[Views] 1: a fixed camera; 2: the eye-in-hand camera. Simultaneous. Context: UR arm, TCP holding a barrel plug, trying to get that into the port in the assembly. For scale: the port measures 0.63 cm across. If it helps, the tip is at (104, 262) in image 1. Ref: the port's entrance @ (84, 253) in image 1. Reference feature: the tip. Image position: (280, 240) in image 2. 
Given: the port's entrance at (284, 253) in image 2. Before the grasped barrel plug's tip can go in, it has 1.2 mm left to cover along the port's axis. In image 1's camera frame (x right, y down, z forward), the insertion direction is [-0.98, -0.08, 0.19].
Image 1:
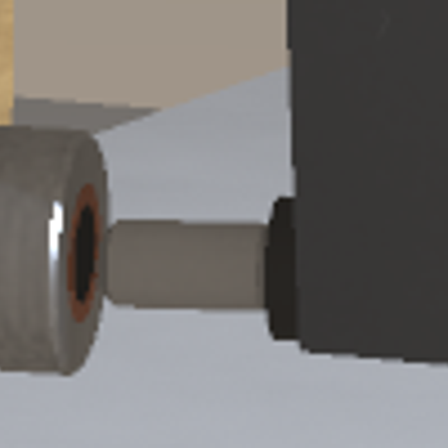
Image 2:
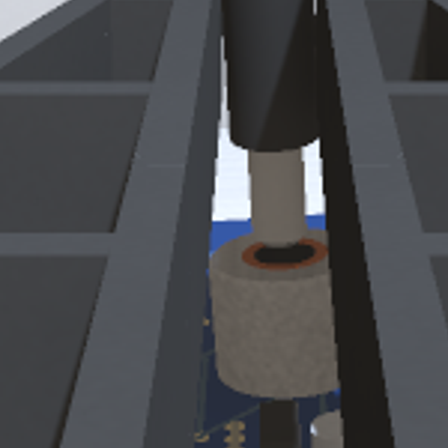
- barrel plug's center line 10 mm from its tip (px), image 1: (262, 267)
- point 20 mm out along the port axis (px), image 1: (402, 275)
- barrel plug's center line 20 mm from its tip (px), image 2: (269, 48)
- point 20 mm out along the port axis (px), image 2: (270, 60)
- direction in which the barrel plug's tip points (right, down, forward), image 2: [0.05, 0.96, 0.29]
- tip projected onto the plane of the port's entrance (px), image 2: (280, 251)
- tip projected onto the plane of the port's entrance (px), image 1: (85, 261)

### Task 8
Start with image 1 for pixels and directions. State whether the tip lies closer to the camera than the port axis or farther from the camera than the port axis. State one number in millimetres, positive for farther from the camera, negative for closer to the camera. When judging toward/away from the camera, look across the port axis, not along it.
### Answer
0

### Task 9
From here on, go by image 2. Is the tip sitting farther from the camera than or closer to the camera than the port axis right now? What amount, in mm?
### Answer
farther, 1 mm

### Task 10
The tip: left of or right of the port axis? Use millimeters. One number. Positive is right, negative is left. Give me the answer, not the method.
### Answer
0

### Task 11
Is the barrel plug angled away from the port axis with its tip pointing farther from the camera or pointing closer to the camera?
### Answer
farther
